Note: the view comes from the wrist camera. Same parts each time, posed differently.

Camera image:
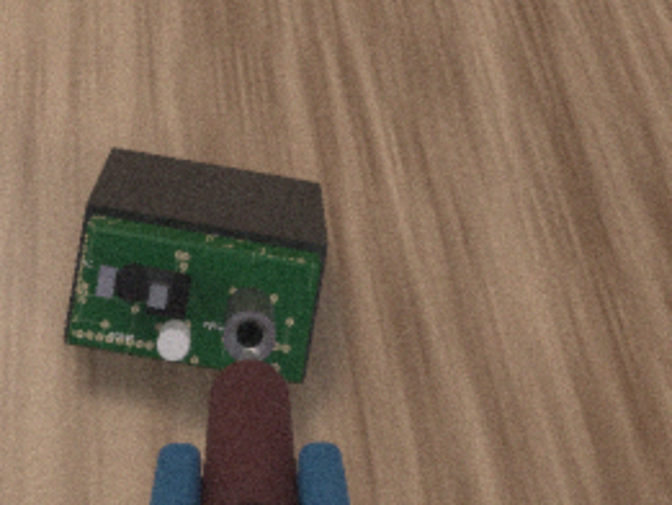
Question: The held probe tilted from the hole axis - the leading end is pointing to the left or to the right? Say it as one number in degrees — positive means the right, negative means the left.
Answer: 0.0
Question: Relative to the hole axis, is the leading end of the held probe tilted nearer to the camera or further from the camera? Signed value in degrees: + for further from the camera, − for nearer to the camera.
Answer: 0.0

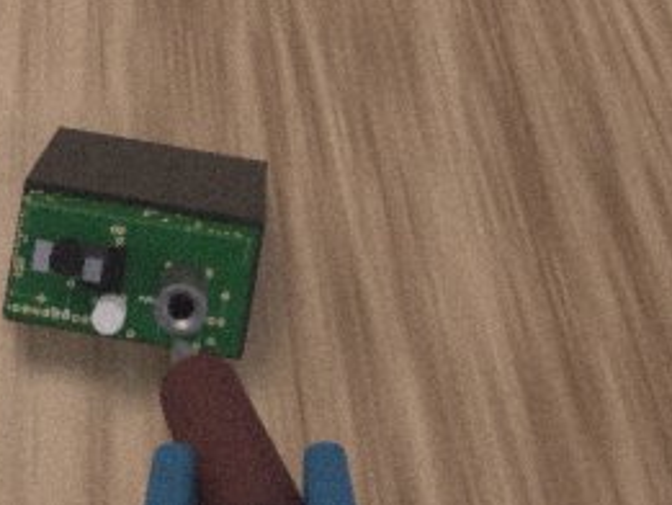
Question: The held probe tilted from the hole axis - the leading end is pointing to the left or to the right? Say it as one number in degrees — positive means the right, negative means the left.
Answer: -14.5
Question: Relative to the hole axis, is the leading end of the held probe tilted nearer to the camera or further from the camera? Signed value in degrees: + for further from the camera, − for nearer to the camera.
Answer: -0.4

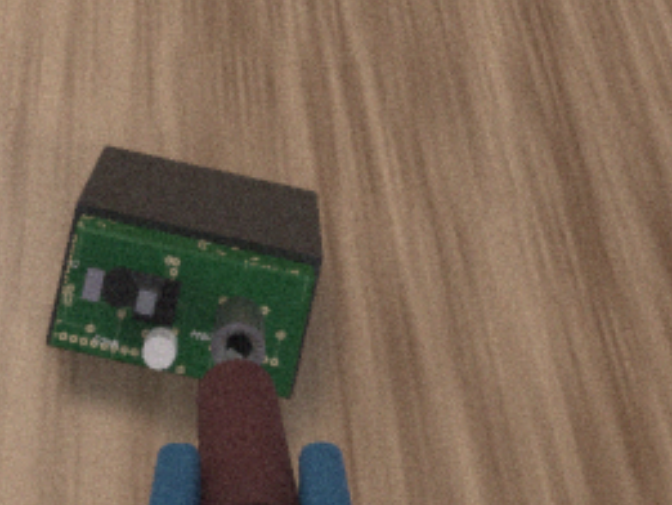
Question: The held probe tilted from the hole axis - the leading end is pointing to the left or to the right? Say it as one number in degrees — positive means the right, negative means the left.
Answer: -3.7
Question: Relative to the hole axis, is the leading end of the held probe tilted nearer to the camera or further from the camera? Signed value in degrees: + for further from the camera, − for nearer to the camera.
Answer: -0.2
